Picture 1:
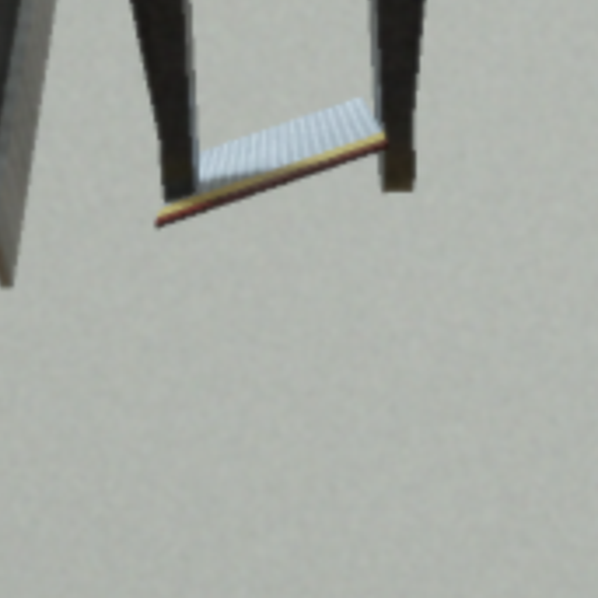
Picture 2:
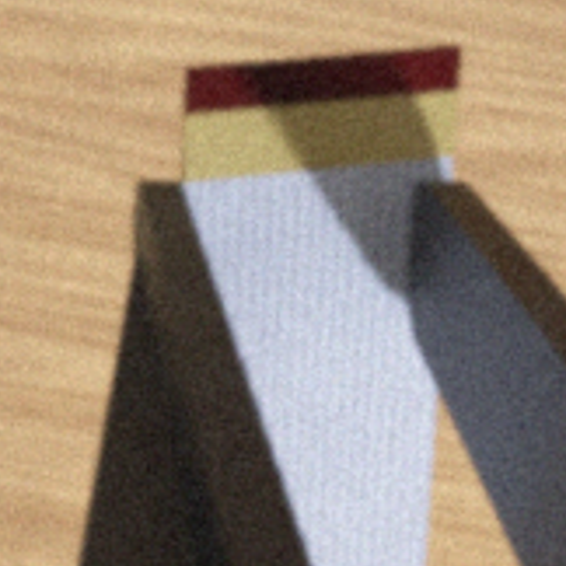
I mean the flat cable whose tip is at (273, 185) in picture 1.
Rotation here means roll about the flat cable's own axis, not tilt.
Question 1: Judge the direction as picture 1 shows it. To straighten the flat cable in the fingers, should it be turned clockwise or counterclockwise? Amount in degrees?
Clockwise, 16°
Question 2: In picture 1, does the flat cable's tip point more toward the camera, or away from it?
Toward
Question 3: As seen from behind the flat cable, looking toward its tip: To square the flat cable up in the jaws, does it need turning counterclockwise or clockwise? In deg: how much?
Counterclockwise, 16°
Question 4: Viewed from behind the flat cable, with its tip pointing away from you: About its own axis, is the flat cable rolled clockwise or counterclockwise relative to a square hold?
Clockwise
